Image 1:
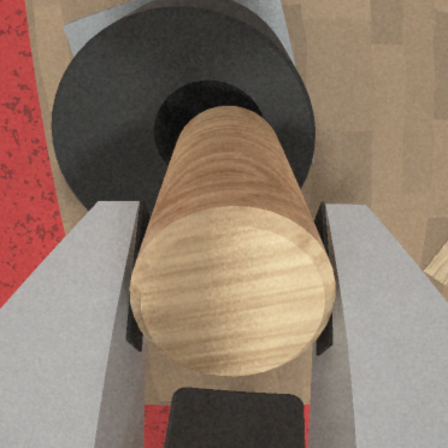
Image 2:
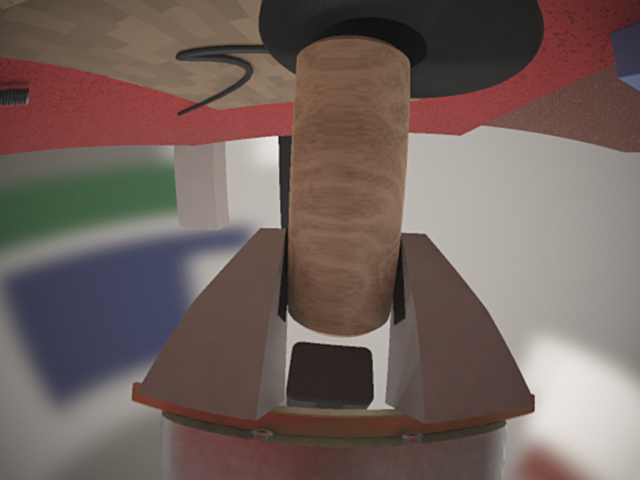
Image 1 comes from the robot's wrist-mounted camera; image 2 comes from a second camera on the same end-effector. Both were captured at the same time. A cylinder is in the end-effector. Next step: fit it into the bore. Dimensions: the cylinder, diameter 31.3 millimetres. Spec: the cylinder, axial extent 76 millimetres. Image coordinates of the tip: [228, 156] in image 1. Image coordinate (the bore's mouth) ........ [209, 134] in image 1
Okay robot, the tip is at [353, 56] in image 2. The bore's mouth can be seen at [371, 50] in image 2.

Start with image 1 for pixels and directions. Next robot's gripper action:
Tilt the cylinder's tail end 8° to the far side, pivoting on its tip. Shift the cylinder 6.0 mm left and 4.3 mm to the near side. Then push it straight in.
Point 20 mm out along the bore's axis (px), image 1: [206, 162]
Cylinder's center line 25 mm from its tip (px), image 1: [229, 186]
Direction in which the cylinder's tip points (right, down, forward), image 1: [0.06, -0.42, 0.91]
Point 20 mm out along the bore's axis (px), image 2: [372, 108]
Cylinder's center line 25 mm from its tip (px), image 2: [350, 140]
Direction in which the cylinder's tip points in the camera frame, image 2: [0.05, -0.97, -0.23]
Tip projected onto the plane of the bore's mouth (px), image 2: [353, 41]
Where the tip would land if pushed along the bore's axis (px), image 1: [228, 148]
